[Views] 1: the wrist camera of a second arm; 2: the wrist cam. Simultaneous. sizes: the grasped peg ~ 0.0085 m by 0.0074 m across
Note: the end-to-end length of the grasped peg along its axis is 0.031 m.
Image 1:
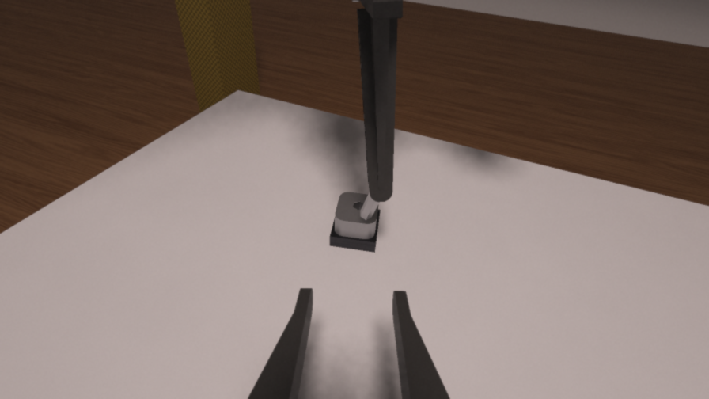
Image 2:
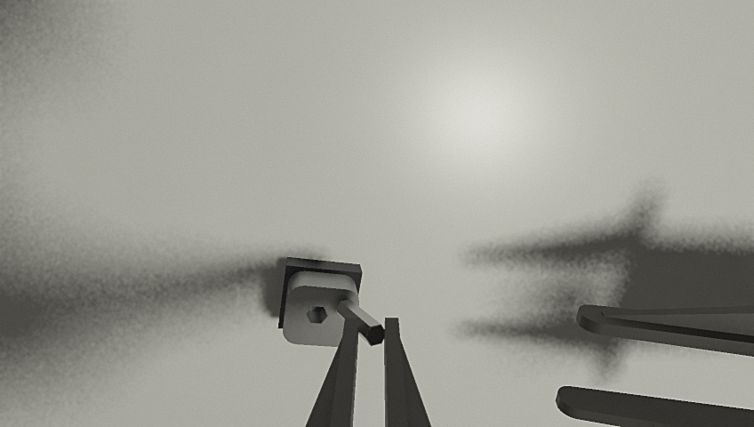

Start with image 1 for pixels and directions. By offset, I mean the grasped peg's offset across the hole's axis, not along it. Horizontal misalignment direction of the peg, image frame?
right

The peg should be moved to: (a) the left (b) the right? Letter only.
a

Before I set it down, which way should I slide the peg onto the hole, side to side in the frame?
Left

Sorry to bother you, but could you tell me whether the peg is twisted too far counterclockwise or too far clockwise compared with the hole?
Counterclockwise

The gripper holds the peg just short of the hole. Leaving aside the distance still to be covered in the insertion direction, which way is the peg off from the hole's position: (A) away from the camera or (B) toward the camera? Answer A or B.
B

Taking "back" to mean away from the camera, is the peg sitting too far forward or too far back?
too far forward

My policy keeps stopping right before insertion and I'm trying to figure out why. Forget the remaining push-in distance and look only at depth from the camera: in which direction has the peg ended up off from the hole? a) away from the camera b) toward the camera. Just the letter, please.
b

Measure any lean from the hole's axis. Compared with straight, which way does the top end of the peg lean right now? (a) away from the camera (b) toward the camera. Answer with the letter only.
b

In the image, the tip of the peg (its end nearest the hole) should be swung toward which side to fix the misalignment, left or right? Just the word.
right
